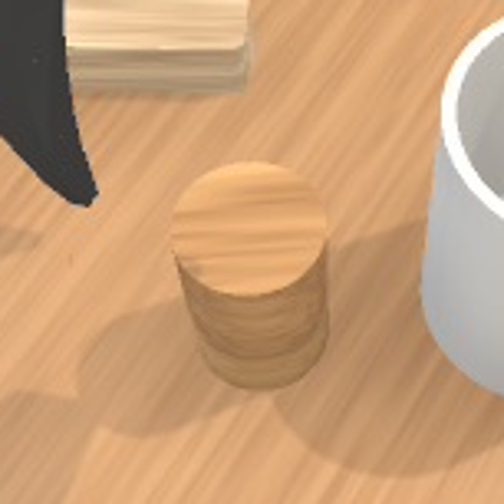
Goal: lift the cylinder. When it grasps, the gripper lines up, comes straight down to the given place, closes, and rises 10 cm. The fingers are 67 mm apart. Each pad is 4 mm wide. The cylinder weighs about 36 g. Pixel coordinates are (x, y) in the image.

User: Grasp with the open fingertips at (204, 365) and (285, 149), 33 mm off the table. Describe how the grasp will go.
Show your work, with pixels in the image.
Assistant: Way in: clear.
The fingers overlap it by 22 mm from their tips.
Width at the pads: 36 mm
Once gripped, the pads press on it about 5° from head-on.
Weight: about 36 g
Center of mass: (256, 282), 4 mm horizontally from the middle of where it's gripped
The pads can hold that.
Answer: It's held firmly, and lifts cleanly.
